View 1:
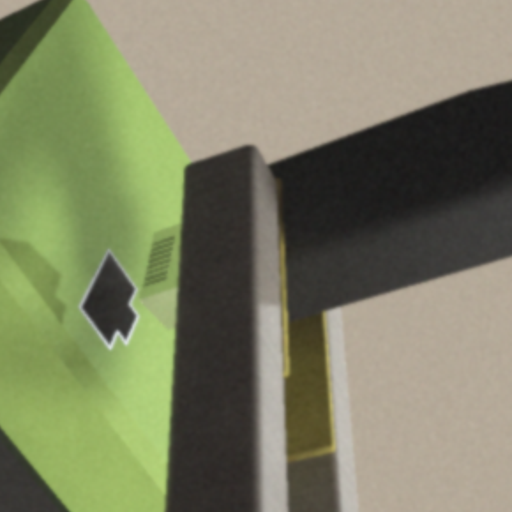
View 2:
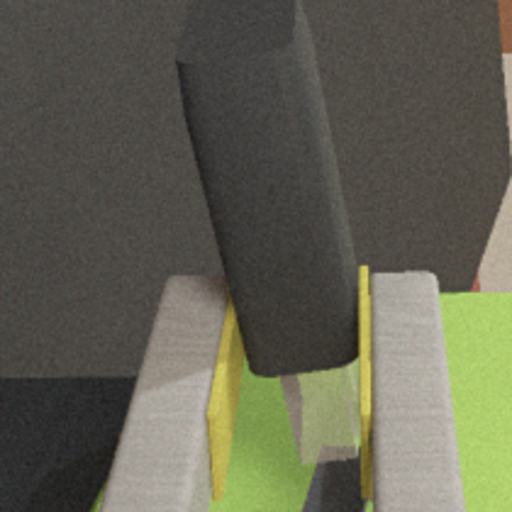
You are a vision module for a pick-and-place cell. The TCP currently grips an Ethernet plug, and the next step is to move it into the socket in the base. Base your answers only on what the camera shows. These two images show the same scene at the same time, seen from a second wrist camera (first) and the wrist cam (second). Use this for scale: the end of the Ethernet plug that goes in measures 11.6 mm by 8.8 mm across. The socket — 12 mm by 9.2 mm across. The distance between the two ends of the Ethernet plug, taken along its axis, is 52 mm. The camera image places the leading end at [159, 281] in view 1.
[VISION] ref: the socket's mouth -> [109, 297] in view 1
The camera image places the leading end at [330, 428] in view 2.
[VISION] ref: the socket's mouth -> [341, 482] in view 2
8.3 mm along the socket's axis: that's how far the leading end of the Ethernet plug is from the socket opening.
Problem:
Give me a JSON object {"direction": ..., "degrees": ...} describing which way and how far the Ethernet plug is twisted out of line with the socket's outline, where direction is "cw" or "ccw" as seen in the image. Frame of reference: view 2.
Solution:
{"direction": "ccw", "degrees": 12}
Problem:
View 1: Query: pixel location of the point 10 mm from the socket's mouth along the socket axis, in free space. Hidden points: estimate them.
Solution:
[170, 277]
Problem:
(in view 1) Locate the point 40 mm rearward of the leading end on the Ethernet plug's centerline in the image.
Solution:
[442, 187]
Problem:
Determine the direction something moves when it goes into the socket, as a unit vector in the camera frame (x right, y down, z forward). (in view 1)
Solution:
[-0.84, 0.31, 0.45]
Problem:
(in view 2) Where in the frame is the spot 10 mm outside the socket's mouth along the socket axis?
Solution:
[327, 417]
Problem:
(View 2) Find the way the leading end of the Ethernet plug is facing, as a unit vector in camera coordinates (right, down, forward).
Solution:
[0.17, 0.86, 0.48]
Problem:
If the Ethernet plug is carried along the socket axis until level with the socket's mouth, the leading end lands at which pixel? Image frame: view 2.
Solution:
[341, 481]
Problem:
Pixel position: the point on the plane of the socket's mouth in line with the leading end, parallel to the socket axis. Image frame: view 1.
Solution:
[109, 297]
